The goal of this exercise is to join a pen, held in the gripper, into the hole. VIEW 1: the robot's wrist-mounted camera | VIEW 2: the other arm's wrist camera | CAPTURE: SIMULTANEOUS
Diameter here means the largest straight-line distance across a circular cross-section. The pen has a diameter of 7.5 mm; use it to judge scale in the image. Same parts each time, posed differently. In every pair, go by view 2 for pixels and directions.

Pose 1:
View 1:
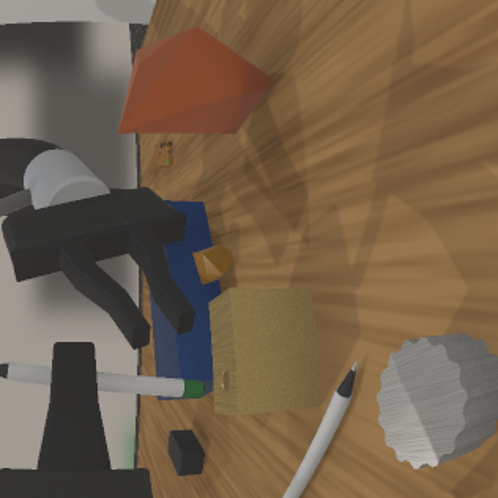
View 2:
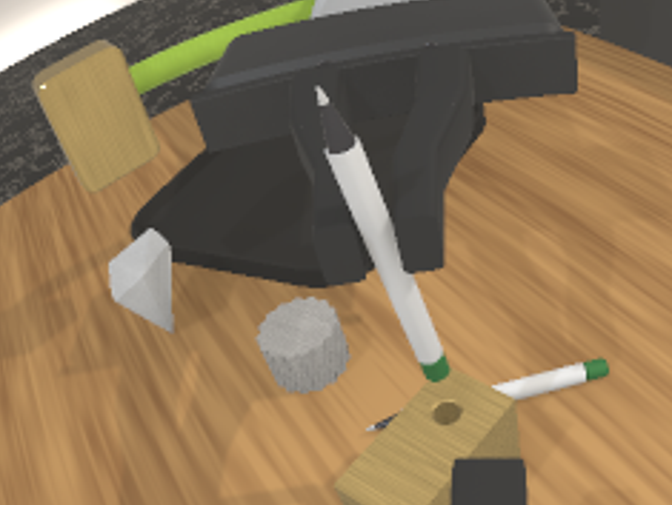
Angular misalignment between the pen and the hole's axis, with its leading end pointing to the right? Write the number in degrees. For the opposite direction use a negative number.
7
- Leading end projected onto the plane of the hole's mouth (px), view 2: [443, 399]

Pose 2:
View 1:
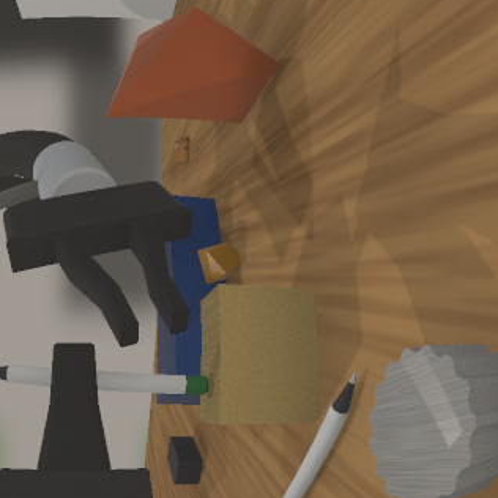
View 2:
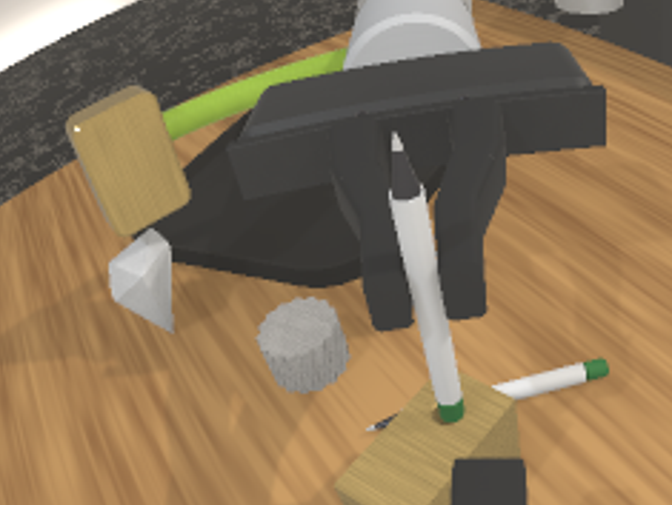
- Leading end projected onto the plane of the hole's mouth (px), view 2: [453, 415]

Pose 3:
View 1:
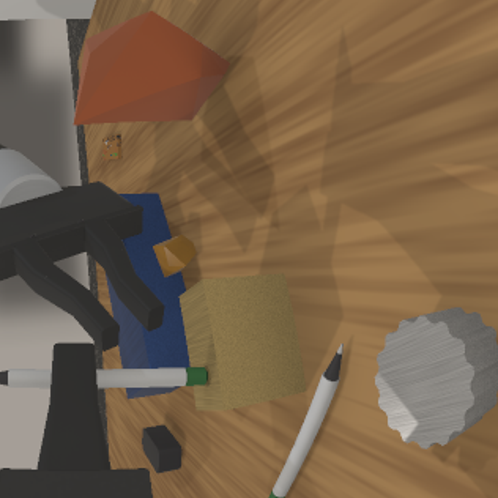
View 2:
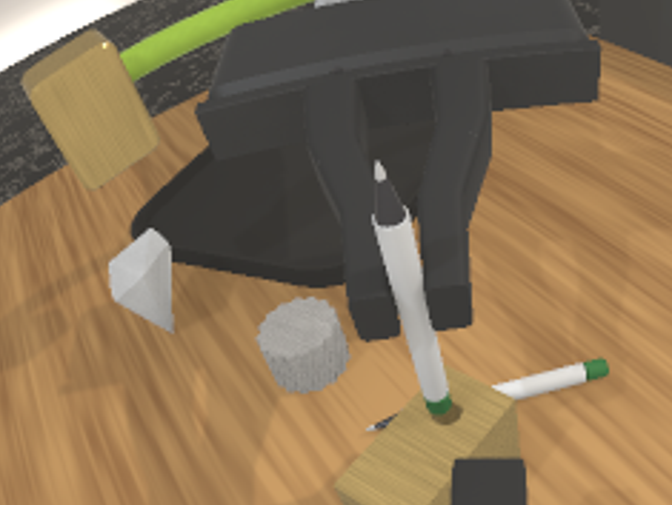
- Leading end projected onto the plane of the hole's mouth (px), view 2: [440, 408]

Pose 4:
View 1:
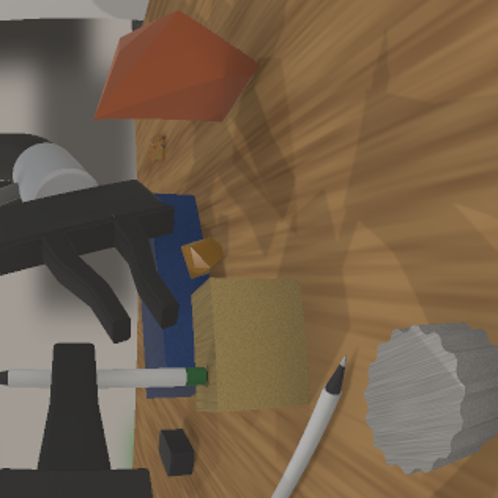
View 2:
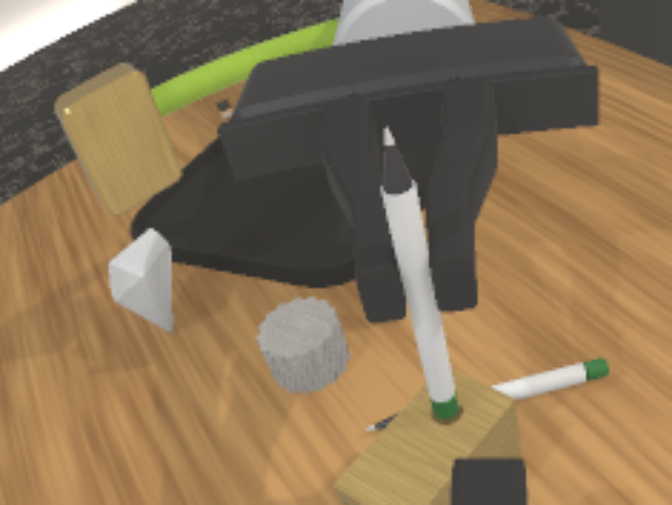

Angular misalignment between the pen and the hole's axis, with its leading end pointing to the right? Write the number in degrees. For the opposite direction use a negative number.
0
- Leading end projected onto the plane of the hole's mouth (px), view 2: [446, 411]
